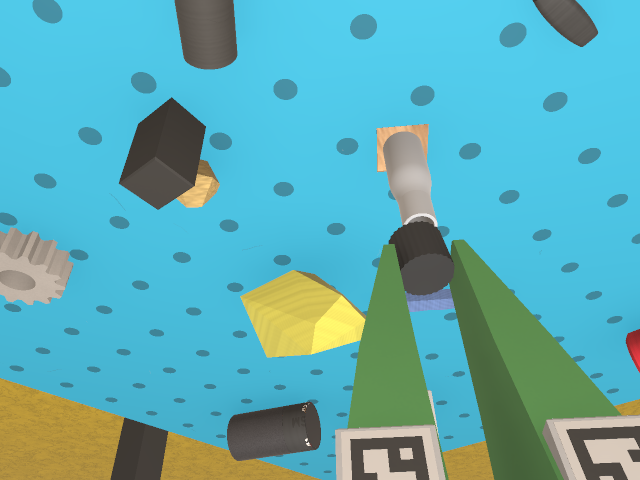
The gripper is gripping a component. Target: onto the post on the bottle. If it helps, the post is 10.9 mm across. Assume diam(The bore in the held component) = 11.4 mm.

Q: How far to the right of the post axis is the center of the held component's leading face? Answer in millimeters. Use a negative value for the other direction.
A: -2.8

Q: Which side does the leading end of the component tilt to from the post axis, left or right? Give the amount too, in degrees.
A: left, 6 degrees

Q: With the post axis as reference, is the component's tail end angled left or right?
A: right

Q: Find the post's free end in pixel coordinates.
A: [420, 227]

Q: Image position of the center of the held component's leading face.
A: [414, 242]

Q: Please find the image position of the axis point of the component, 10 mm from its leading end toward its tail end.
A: [422, 264]

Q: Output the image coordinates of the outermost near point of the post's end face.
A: [417, 214]

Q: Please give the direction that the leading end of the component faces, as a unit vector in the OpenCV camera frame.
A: [-0.10, -0.64, 0.76]

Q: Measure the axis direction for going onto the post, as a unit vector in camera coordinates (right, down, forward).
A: [-0.01, -0.67, 0.75]

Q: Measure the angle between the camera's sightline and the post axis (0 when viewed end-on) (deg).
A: 42 degrees

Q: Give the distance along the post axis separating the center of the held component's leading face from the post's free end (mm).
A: 4.8 mm

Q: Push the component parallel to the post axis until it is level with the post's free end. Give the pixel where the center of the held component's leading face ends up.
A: [412, 232]
